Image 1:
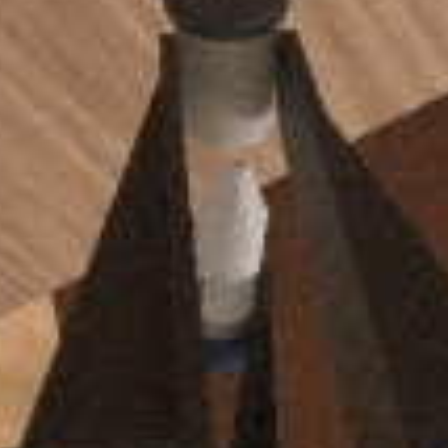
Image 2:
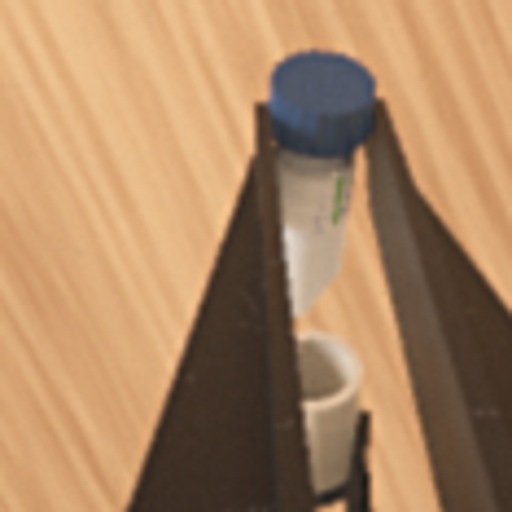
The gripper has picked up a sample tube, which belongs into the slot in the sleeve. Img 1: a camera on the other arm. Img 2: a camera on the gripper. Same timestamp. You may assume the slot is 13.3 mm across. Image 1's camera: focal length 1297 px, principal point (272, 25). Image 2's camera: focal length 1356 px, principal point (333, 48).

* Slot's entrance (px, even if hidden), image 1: (223, 117)
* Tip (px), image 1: (239, 164)
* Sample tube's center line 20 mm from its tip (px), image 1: (227, 248)
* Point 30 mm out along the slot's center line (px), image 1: (221, 250)
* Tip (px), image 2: (297, 309)
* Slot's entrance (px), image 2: (312, 369)
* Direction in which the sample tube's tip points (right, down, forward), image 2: [-0.10, 0.82, 0.57]
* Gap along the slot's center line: 11.6 mm
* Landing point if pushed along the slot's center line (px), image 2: (296, 359)
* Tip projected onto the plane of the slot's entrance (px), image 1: (240, 110)
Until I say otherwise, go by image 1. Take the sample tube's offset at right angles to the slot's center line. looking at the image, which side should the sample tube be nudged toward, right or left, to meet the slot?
left
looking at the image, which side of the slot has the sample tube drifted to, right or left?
right
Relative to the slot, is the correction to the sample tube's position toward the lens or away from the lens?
Toward the lens
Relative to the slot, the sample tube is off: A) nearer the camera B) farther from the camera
B
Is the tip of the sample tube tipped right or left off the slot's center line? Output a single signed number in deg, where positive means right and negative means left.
5
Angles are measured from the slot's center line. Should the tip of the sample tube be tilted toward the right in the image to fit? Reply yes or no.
no
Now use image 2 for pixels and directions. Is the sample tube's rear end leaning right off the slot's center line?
Yes
